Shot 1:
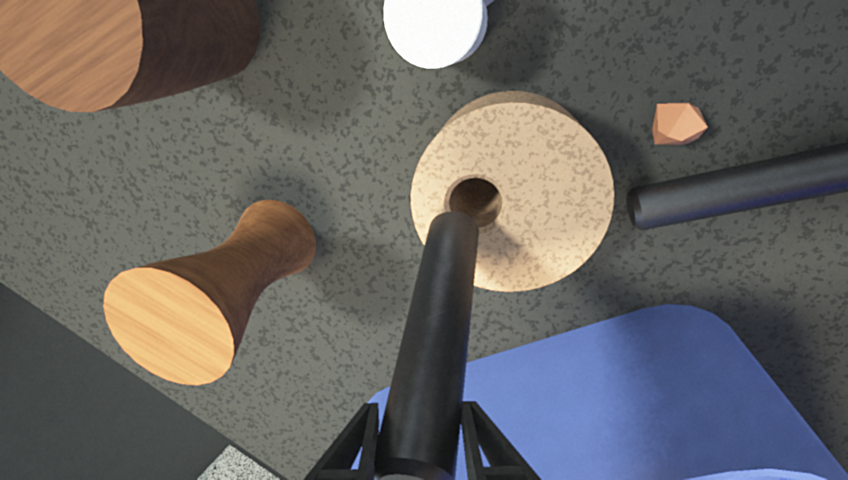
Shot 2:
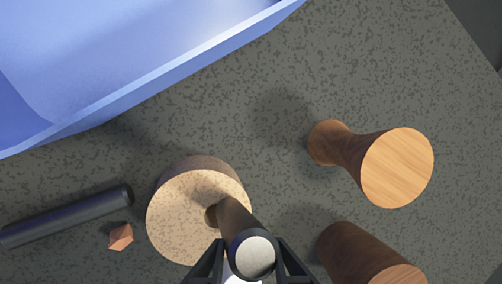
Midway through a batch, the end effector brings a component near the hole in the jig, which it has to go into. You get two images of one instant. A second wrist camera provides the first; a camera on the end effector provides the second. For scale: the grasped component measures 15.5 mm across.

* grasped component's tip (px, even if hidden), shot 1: (454, 227)
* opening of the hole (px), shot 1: (475, 205)
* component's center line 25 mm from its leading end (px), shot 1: (444, 286)
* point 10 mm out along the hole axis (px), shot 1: (472, 216)
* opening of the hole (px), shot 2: (218, 217)
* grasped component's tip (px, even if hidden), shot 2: (228, 209)
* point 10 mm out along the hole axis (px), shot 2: (219, 225)
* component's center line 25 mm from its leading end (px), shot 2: (234, 219)
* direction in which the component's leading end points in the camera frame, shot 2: [-0.19, 0.08, 0.98]
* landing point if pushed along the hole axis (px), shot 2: (227, 206)
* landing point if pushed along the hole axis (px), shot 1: (455, 222)
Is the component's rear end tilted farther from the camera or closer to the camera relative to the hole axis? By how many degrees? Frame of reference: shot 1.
15° farther
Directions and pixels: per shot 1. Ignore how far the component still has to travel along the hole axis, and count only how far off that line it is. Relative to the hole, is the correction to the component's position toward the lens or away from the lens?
Toward the lens
